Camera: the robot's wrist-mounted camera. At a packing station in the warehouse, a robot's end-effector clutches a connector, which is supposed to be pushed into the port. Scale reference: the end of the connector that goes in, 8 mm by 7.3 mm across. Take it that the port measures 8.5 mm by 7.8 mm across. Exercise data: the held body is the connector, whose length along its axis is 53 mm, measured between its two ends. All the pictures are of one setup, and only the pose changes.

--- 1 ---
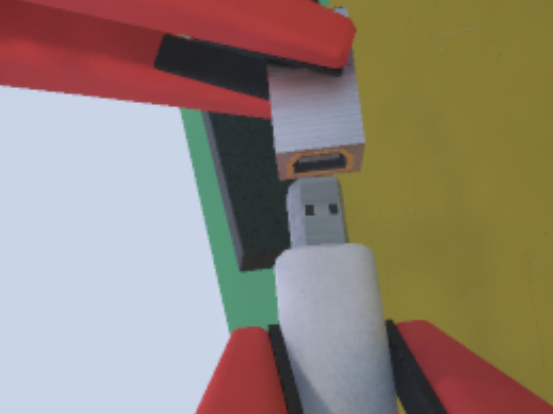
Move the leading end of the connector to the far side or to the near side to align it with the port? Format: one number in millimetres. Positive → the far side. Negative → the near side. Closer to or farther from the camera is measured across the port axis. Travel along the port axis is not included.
2

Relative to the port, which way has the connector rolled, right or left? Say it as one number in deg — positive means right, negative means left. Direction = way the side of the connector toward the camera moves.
8

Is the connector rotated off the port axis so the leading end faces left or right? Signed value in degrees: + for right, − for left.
-1
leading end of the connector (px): [314, 186]
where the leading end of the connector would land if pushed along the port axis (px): [311, 158]

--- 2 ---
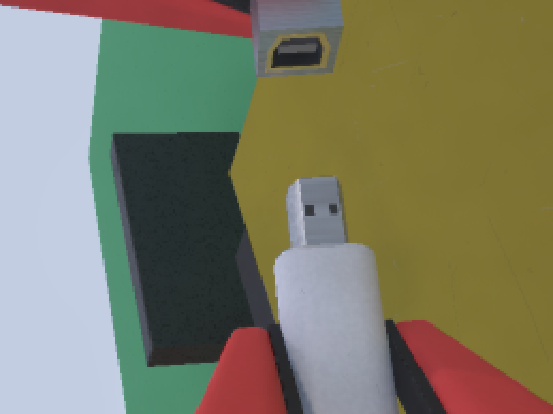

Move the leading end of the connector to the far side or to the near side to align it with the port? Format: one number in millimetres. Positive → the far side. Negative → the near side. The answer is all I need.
0

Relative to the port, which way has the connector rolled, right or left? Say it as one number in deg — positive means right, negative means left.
0

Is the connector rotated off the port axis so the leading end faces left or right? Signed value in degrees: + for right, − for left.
0
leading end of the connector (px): [314, 186]
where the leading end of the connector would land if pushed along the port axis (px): [298, 52]

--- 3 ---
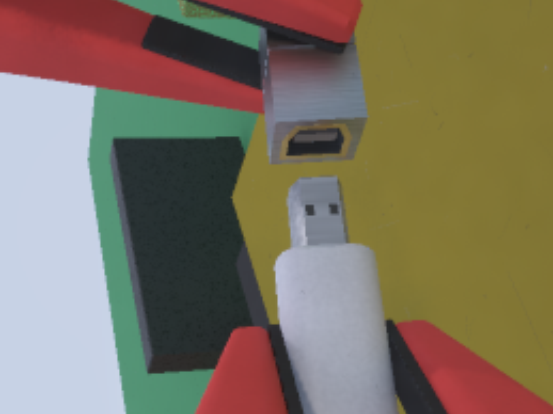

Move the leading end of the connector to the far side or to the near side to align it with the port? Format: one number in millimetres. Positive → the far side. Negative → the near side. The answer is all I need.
-4

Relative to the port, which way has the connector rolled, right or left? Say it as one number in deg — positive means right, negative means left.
0

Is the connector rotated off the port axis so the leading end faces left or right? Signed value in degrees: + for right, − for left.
0
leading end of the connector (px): [314, 186]
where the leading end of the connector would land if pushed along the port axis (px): [311, 155]

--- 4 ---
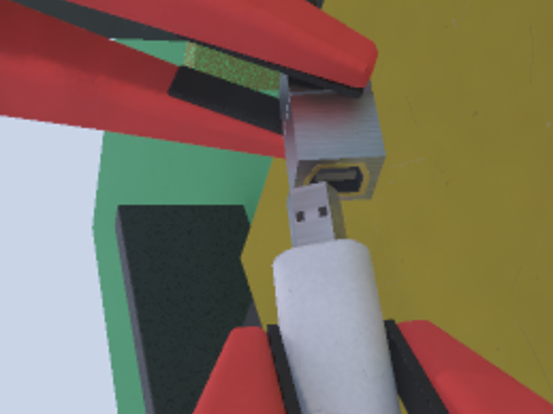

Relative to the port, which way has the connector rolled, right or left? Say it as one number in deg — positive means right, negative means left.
-17

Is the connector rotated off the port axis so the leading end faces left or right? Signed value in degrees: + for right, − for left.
-1
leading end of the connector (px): [312, 196]
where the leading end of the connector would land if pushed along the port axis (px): [309, 182]

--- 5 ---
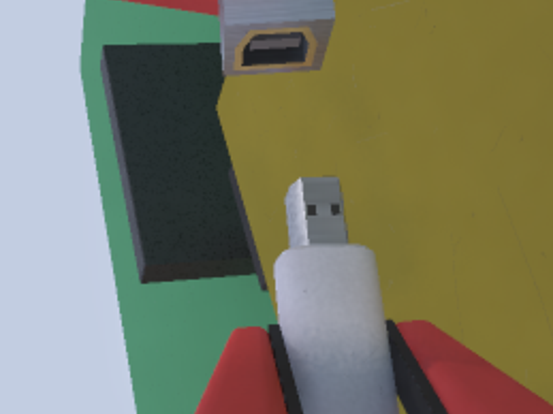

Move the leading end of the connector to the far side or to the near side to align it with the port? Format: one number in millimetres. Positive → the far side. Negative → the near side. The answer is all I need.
-25

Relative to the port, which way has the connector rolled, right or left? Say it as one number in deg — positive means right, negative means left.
5

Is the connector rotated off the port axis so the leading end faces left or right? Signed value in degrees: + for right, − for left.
-1
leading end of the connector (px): [314, 186]
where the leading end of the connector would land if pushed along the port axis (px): [308, 124]

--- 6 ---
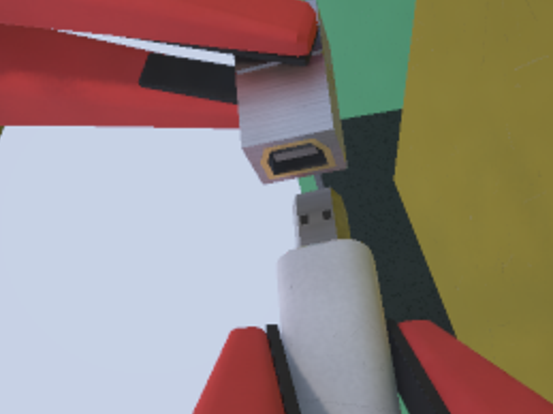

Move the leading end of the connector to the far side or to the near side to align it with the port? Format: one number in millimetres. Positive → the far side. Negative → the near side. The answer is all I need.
-12

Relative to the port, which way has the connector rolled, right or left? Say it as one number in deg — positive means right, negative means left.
-1

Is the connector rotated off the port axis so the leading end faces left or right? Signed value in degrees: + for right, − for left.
0
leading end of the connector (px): [317, 203]
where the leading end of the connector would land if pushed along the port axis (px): [316, 192]

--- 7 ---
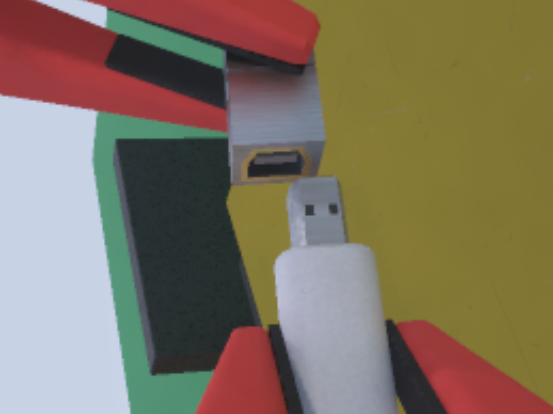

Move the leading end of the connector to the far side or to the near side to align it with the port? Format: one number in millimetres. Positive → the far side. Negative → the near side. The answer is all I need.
-5

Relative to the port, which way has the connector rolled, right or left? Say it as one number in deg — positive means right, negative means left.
0

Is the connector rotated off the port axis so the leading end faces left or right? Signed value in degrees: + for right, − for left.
0
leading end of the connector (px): [314, 186]
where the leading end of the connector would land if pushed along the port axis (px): [312, 175]

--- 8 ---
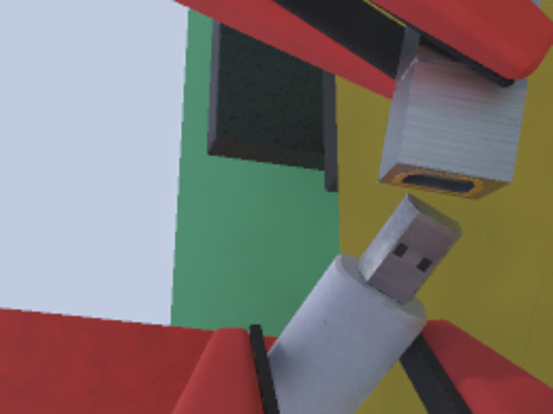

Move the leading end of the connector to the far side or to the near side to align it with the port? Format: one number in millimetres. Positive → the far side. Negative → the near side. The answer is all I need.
-2

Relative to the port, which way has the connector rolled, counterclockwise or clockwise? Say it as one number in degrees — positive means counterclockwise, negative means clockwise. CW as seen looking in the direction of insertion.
0

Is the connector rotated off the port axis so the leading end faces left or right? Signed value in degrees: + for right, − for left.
26
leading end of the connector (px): [436, 214]
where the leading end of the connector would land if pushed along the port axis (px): [441, 186]
